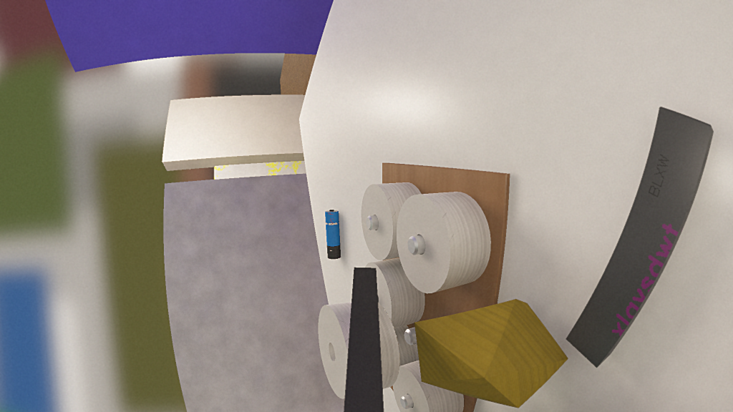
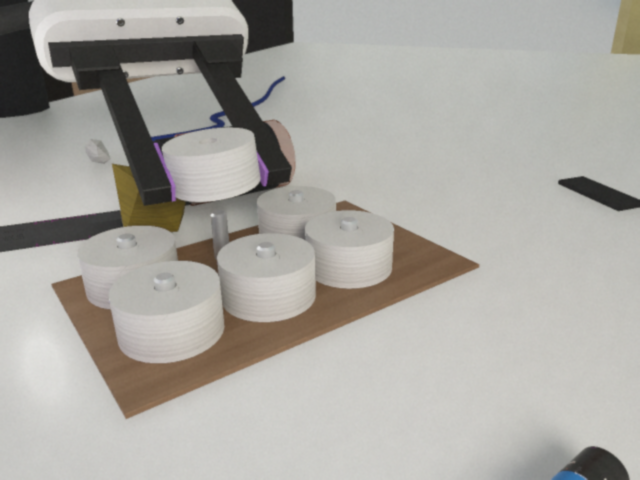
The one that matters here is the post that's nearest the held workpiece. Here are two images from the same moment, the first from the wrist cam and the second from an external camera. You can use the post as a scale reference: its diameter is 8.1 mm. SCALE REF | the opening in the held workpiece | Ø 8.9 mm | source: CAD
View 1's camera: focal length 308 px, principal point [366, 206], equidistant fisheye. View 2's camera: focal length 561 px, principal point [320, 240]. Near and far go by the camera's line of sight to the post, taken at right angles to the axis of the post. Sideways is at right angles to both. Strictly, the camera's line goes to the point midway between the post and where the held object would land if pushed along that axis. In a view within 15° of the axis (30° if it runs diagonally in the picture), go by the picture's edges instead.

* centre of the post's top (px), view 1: [407, 337]
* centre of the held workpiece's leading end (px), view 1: [376, 344]
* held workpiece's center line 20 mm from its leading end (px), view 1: [335, 351]
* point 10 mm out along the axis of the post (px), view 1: [388, 343]
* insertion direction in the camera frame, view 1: [0.92, -0.08, 0.38]
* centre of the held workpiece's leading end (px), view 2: [216, 184]
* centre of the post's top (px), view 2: [218, 212]
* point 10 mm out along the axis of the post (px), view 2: [216, 193]
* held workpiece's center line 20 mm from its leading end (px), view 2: [208, 144]
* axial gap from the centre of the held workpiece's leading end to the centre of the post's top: 15 mm
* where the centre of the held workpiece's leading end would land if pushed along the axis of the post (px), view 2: [219, 213]
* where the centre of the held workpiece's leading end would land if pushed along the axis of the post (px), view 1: [405, 336]

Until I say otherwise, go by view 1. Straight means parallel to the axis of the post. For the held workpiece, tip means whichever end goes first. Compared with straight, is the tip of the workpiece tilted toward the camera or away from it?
The tip is tilted 4° away from the camera.

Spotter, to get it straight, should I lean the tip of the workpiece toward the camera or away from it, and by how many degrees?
Toward the camera, 4°

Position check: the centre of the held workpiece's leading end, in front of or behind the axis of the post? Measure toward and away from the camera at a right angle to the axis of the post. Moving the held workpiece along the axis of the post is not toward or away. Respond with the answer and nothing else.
behind

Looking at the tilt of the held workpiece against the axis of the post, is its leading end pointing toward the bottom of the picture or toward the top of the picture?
down

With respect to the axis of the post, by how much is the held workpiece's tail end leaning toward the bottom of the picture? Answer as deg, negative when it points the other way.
-3
